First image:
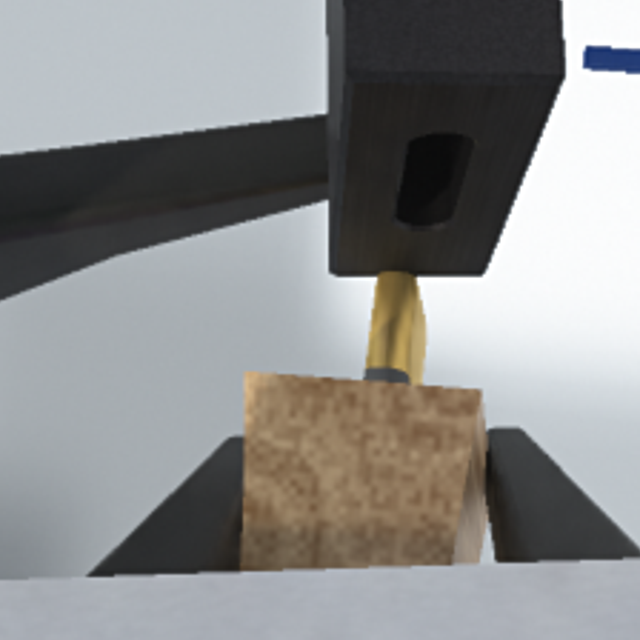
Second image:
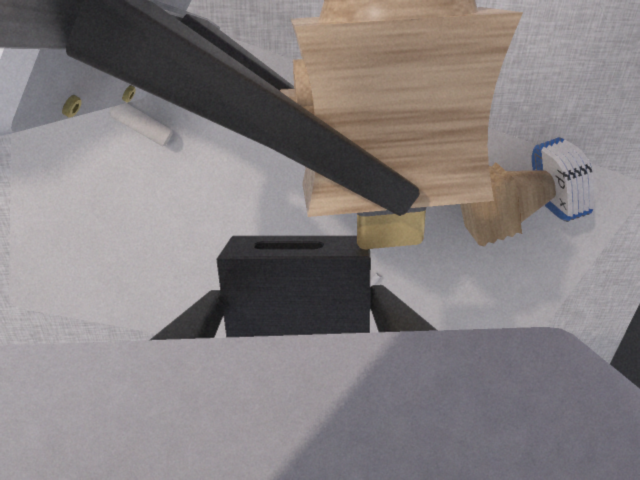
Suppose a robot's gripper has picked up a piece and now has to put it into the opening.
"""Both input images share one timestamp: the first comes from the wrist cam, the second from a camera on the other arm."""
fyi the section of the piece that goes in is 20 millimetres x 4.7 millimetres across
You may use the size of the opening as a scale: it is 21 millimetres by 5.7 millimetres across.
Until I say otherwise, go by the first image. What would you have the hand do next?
Tilt the piece's rear end 8° right, pivoting on its tip. Roll it 9° clockwise, as seen from its rear end. Shift the piece 3.3 mm right and 30.5 mm toward the camera. Then push it straight in.

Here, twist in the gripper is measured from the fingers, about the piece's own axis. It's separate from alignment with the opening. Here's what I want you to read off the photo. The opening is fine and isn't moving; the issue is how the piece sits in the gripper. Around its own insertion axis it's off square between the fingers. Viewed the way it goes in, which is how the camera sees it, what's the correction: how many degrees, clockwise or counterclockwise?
4 degrees clockwise

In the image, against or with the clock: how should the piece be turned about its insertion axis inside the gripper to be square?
with the clock

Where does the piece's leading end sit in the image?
(403, 302)

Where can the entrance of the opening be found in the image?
(432, 186)

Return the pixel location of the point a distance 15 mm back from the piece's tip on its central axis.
(388, 430)

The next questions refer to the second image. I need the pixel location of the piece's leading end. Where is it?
(390, 243)

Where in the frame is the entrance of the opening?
(288, 245)

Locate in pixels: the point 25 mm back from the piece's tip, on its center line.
(392, 163)

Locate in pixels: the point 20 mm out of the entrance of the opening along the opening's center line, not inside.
(284, 180)

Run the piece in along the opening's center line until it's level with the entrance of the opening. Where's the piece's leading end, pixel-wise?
(390, 245)

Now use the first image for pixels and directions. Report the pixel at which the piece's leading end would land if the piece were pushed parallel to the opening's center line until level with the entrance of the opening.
(403, 296)

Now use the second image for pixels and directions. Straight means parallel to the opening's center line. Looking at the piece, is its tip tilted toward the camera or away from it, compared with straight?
away

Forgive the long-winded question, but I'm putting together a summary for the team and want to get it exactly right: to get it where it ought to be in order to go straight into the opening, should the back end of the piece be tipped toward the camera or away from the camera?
Away

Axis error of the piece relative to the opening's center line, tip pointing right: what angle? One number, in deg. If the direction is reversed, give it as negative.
+1
